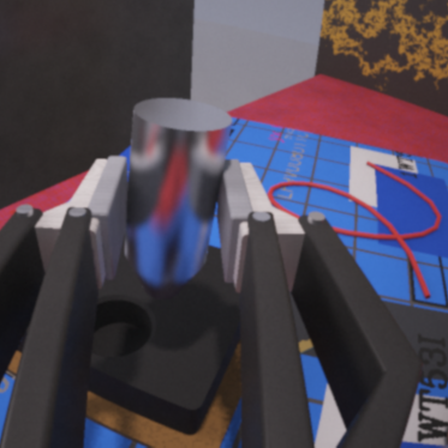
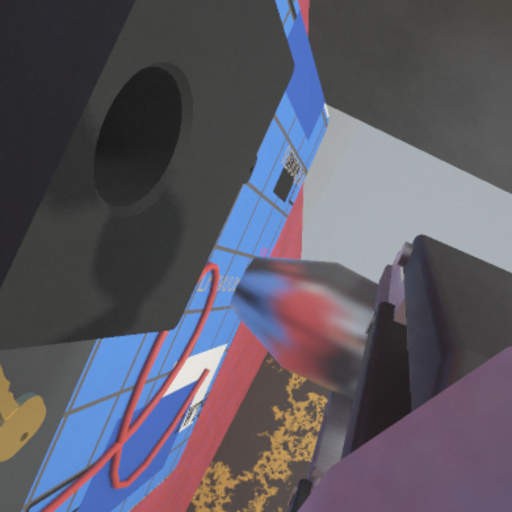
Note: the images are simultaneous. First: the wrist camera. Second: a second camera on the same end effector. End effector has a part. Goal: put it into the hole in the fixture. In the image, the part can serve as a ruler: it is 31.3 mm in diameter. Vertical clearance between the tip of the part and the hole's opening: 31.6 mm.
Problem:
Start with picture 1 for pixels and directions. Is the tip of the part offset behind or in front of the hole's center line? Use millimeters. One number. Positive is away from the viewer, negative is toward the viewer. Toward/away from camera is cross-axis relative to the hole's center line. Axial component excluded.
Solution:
-6

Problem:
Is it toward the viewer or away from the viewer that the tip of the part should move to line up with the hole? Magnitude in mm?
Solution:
Away, 6 mm

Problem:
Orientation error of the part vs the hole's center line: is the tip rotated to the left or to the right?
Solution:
Left

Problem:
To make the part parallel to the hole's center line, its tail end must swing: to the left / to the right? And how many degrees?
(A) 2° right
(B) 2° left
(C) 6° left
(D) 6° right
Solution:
C

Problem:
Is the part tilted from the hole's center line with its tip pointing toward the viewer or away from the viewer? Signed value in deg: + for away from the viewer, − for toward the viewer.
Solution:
-4
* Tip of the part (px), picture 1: [161, 286]
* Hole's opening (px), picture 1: [115, 324]
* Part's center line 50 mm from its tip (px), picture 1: [174, 179]
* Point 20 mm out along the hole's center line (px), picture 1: [110, 297]
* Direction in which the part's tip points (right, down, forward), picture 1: [-0.13, 0.90, 0.42]
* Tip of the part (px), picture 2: [243, 281]
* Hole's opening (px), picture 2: [149, 143]
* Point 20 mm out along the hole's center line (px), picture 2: [228, 179]
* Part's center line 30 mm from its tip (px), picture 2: [347, 332]
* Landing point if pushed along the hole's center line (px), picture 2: [124, 229]
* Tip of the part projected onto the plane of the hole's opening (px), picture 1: [162, 331]
